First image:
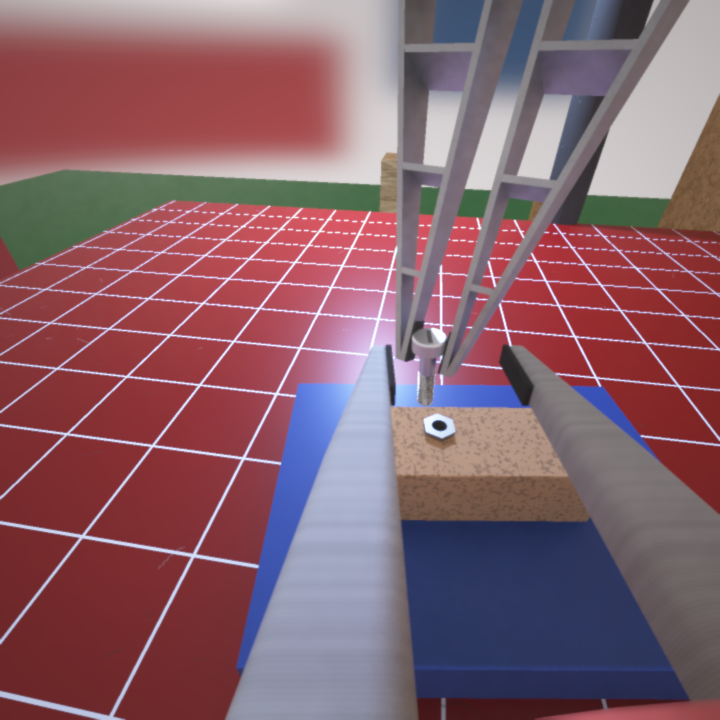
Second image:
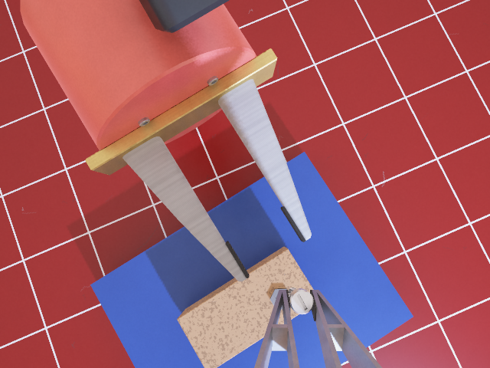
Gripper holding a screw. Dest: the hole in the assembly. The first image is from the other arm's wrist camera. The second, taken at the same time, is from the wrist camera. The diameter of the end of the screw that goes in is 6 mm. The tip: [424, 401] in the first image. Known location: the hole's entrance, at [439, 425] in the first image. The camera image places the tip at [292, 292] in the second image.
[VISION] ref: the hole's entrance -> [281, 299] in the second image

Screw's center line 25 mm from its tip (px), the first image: [428, 345]
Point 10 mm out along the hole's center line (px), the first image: [442, 407]
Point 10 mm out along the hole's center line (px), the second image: [282, 302]
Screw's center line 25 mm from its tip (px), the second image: [300, 300]
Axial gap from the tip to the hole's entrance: 16 mm
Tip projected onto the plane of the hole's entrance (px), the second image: [289, 288]
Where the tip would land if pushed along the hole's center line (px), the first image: [420, 430]

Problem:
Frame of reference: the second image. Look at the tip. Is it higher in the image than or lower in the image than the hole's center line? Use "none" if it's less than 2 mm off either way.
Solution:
Higher

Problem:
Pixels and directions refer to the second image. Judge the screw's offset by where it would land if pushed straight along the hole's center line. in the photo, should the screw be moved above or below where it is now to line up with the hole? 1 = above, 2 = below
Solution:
2

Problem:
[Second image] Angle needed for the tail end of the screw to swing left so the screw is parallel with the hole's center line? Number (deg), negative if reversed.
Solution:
3

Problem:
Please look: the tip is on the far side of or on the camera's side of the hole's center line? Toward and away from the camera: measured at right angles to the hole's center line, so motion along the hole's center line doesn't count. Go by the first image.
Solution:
Camera's side

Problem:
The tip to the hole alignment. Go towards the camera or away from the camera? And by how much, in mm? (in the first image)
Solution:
Away, 4 mm
